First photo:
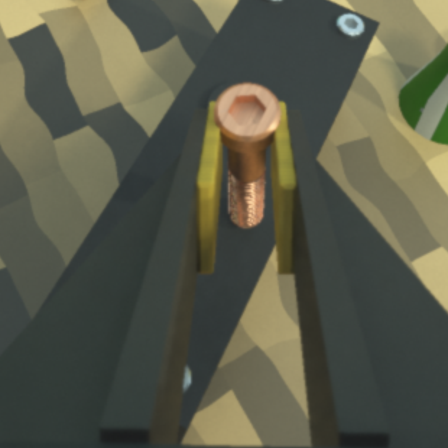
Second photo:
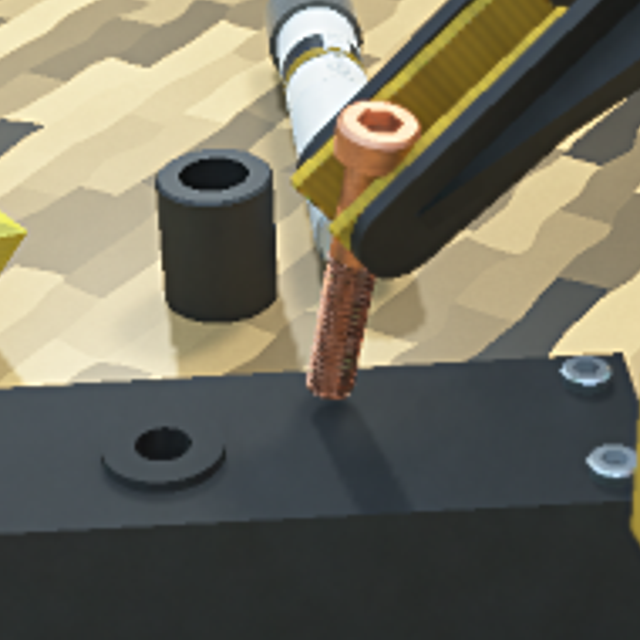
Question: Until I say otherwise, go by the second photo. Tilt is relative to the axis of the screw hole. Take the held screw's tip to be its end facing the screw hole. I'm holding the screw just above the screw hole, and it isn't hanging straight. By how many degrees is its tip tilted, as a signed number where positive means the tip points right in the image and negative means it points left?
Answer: -9.5°

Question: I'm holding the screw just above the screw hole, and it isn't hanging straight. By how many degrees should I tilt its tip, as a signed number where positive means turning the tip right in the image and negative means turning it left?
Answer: 9.5°

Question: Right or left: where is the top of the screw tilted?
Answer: right

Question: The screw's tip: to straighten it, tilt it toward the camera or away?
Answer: Toward, by 6.4°.

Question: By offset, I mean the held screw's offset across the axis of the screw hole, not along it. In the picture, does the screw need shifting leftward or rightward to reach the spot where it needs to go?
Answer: It needs shifting leftward.

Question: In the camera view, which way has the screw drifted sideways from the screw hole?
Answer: To the right

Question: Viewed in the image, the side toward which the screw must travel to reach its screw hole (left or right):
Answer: Left

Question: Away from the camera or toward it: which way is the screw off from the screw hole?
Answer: away
